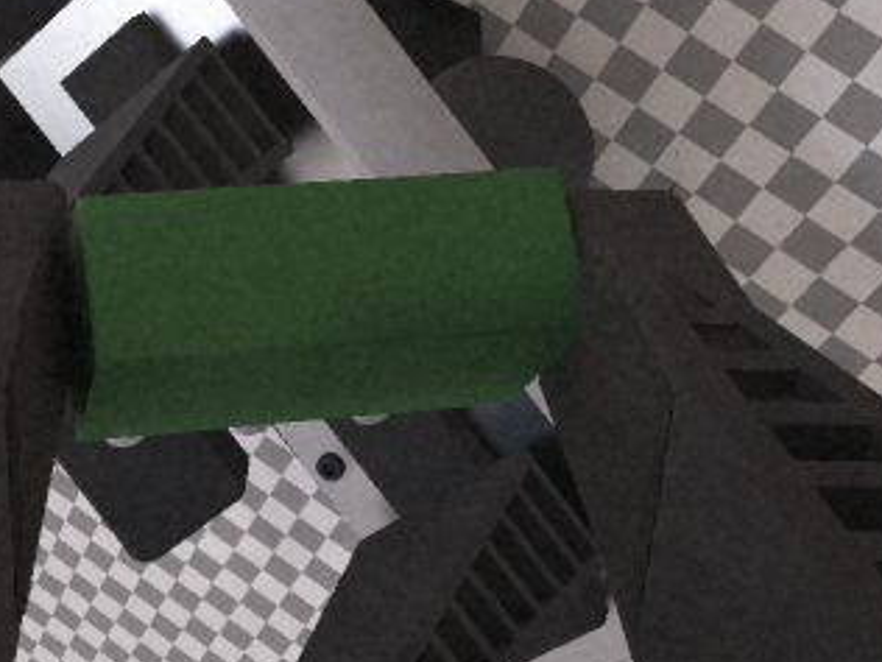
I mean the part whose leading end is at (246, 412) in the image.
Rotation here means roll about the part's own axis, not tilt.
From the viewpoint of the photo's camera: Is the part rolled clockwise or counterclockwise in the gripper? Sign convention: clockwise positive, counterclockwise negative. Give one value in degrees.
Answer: -9
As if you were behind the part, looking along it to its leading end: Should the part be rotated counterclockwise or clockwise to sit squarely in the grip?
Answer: Clockwise
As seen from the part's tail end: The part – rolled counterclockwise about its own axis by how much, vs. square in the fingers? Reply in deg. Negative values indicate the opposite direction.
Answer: 9
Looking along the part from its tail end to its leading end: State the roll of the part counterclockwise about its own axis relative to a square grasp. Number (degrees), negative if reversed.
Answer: 9
